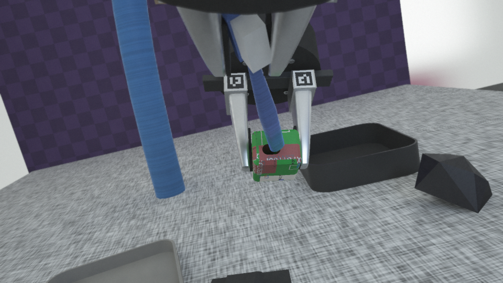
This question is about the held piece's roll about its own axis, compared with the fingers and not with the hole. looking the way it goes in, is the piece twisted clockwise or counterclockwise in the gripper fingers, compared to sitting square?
counterclockwise
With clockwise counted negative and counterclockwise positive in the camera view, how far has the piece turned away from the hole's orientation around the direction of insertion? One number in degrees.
+27°
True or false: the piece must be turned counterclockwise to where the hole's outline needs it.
False
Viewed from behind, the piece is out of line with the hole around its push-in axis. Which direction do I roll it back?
Clockwise
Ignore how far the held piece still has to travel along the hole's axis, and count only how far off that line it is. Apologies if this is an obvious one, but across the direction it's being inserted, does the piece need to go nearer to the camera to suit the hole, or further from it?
nearer
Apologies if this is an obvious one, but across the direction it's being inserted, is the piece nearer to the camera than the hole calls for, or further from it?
further
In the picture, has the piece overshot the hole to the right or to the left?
It has overshot to the right.
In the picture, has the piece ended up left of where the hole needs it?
No
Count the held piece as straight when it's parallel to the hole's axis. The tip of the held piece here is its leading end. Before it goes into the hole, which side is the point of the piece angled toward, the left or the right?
It's angled toward the right.
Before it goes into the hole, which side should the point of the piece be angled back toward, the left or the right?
It should be angled back toward the left.
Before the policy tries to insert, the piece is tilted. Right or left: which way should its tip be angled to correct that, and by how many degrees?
Left, 10 degrees
